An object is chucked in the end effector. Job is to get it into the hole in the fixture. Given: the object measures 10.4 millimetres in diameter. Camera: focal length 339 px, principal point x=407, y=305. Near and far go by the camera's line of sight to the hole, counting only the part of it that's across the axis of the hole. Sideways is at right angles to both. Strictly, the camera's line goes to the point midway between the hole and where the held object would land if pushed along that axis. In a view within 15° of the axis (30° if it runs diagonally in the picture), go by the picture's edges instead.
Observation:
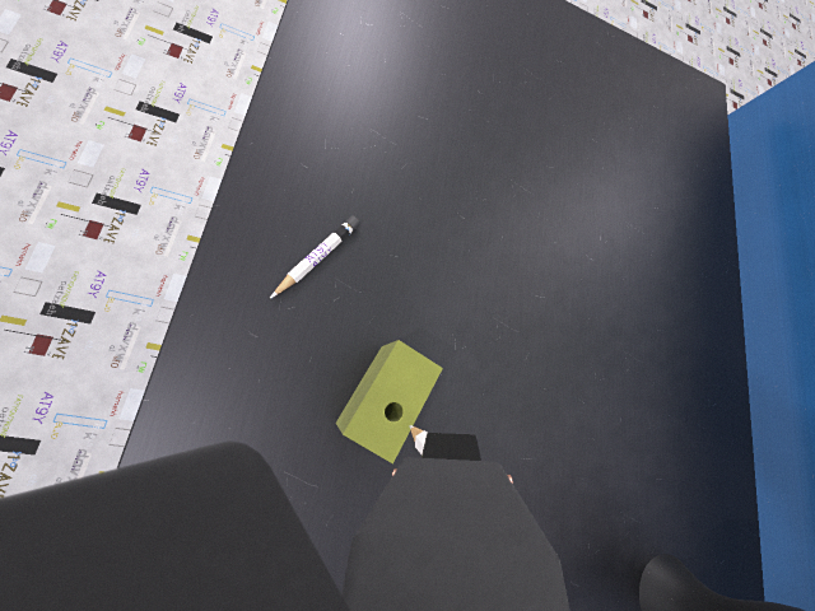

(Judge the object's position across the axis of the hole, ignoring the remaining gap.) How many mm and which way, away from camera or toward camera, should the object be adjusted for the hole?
3 mm toward the camera.
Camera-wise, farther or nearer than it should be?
Farther
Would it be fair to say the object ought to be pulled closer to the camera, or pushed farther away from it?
pulled
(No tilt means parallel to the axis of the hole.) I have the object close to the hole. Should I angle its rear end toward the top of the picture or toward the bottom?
Top
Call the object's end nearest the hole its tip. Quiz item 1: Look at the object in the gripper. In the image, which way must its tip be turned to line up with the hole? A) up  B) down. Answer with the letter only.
B
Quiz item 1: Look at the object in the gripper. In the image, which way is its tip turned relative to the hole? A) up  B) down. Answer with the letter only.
A
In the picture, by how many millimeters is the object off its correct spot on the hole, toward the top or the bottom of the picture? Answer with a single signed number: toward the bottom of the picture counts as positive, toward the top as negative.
+4 mm
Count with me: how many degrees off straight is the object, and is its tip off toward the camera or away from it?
5 degrees, toward the camera.
